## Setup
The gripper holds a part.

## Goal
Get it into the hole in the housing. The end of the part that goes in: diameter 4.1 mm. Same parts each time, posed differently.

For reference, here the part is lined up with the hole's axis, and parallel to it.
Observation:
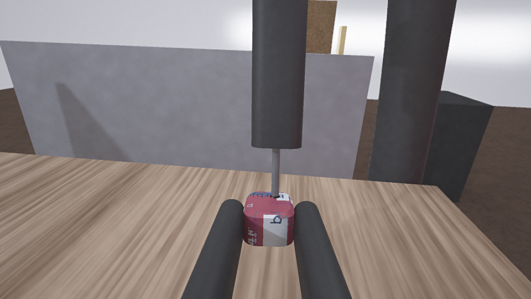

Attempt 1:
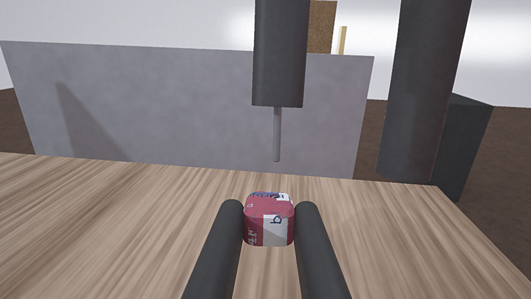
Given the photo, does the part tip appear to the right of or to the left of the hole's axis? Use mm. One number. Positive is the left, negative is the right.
-0.1

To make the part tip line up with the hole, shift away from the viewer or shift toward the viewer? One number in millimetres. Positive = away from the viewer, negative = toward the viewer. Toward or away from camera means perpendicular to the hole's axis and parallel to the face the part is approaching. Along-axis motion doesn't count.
-1.1

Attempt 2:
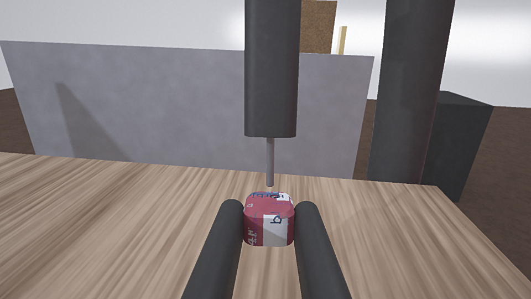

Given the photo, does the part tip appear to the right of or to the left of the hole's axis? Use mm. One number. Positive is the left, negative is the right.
2.8

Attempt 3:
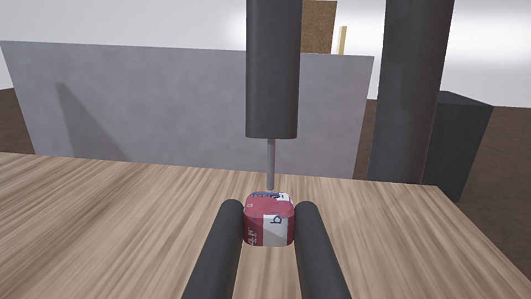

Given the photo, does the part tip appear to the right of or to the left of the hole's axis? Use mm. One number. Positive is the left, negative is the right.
2.5

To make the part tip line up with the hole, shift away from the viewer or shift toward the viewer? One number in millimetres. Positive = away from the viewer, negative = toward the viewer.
2.7

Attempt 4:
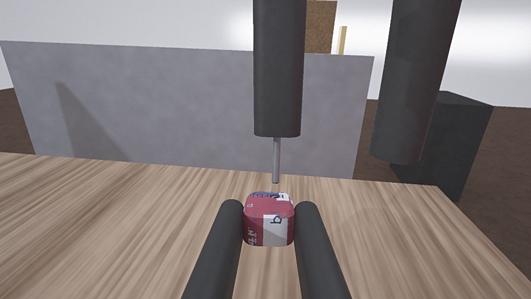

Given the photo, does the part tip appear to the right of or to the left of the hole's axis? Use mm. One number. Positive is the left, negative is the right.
0.0

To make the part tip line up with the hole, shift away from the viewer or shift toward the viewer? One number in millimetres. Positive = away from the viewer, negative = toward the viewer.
-2.4

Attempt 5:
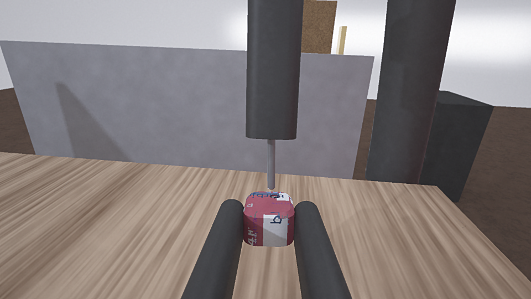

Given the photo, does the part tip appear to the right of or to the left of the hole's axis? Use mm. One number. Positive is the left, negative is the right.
2.1

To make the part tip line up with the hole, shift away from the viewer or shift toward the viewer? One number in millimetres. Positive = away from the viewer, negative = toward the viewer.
0.7

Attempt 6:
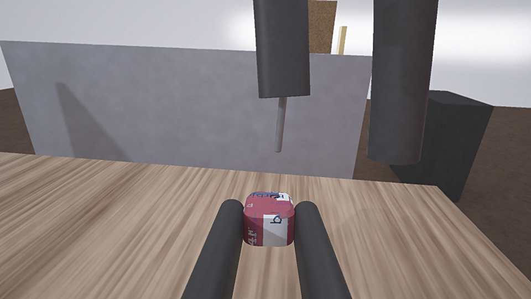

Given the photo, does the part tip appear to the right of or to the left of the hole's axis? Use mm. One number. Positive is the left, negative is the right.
-0.7

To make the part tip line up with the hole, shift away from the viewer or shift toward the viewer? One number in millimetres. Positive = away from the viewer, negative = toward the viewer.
-4.7

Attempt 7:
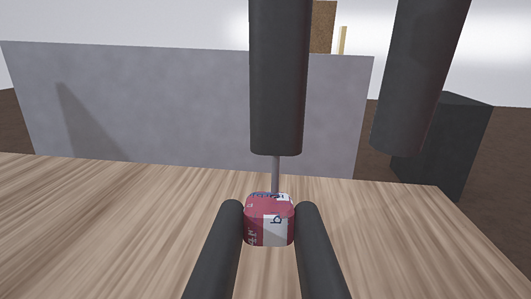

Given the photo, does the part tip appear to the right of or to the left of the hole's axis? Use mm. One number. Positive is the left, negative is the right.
0.2

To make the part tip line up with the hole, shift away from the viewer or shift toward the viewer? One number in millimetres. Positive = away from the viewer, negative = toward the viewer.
-1.8
